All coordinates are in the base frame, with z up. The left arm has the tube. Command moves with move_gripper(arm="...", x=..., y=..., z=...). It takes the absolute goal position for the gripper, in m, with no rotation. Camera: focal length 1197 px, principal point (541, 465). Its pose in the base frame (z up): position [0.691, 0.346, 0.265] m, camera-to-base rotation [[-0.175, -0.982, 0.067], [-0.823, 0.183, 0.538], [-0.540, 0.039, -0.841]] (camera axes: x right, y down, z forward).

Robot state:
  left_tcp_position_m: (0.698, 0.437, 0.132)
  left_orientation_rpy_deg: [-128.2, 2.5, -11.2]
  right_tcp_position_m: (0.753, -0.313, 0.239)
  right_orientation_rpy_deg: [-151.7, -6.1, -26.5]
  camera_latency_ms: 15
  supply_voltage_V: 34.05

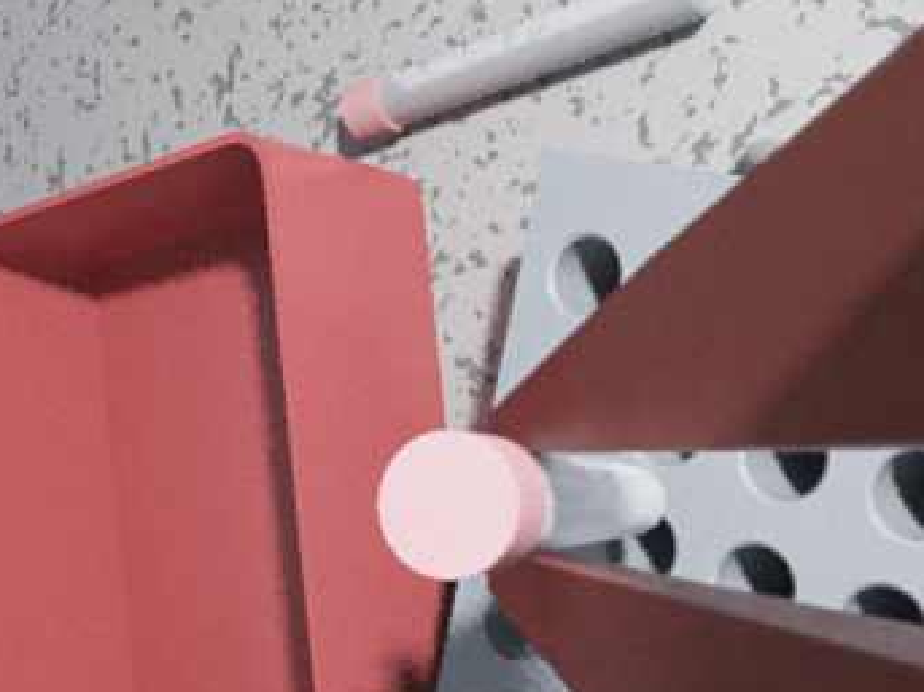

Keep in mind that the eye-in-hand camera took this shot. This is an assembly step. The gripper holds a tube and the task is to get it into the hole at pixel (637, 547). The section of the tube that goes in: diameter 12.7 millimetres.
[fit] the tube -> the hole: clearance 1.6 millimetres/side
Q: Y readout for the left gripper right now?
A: 0.437

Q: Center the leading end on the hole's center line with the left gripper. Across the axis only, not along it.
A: move_gripper(arm="left", x=0.689, y=0.446, z=0.132)
